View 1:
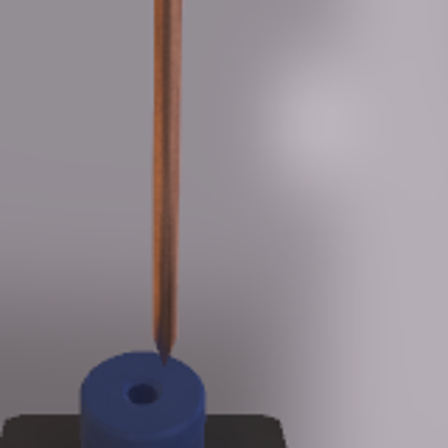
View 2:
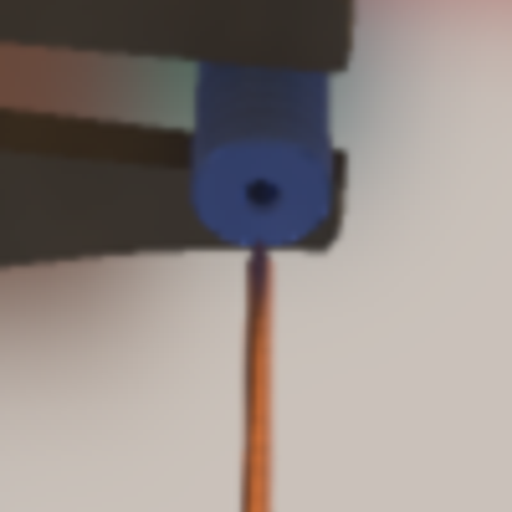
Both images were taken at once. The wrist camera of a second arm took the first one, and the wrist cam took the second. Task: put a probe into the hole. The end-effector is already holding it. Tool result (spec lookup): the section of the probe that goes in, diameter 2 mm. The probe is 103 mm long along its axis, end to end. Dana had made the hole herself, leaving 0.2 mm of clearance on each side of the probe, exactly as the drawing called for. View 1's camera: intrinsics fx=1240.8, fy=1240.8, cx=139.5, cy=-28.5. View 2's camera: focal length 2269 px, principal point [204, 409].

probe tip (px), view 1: [164, 364]
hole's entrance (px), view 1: [142, 390]
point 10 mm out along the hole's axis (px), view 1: [142, 286]
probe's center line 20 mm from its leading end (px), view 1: [166, 143]
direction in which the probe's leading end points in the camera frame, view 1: [0.00, 0.92, 0.39]
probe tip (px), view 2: [260, 239]
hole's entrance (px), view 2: [261, 196]
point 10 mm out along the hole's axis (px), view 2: [260, 291]
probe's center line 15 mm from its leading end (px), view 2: [258, 388]
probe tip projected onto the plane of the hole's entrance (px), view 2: [260, 215]
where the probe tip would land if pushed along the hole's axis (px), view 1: [164, 391]
